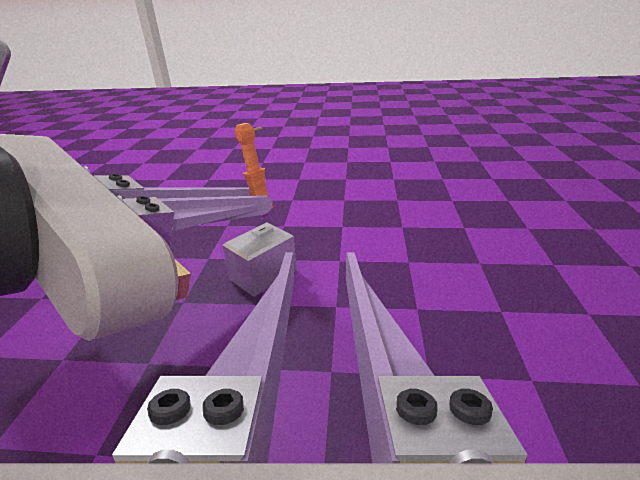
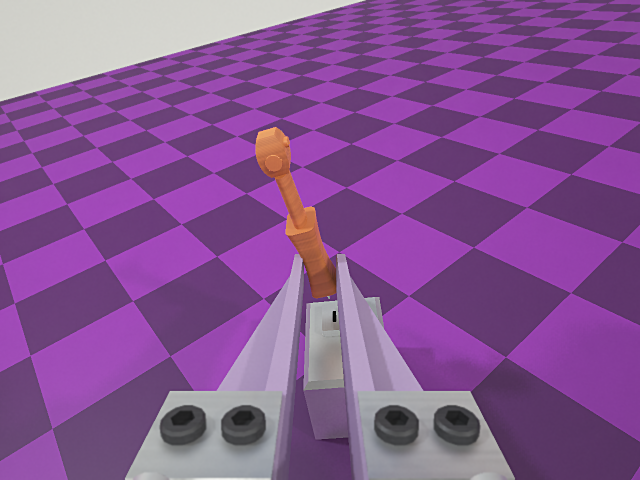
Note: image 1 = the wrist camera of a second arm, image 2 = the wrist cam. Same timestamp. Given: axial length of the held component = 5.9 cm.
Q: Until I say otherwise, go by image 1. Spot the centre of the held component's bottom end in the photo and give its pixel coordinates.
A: (264,217)

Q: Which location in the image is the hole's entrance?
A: (262,229)

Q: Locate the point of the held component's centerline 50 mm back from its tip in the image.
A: (246,139)

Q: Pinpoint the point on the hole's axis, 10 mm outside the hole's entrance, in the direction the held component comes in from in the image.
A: (260,215)

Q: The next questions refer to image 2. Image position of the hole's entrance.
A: (334,316)

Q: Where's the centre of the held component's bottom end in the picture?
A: (329,294)

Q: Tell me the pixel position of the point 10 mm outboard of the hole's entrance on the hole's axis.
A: (331,294)

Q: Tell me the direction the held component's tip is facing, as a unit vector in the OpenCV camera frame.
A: [0.29, 0.78, 0.56]

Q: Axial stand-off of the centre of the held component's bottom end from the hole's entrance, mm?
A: 6.8 mm

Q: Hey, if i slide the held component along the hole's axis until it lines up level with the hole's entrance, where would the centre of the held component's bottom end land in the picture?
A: (331,308)

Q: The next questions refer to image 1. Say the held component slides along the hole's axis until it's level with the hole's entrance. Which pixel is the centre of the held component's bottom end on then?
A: (266,226)

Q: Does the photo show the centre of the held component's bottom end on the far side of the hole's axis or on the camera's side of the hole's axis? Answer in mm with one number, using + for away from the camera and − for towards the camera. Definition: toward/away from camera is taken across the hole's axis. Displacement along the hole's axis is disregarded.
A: 2.7

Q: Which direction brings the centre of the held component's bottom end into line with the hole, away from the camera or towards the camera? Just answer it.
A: Towards

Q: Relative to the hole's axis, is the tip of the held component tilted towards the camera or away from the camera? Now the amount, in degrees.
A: Towards, 8 degrees

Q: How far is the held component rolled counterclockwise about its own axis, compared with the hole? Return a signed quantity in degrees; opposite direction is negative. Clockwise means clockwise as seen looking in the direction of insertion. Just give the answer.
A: 0

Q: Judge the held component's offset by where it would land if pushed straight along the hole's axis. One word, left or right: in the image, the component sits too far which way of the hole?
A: right

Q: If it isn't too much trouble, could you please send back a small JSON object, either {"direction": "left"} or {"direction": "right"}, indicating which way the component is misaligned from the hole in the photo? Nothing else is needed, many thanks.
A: {"direction": "right"}

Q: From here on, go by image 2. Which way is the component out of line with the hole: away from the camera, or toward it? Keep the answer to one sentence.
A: It is out of line away from the camera.

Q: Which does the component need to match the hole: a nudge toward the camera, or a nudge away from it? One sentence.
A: It needs a nudge toward the camera.
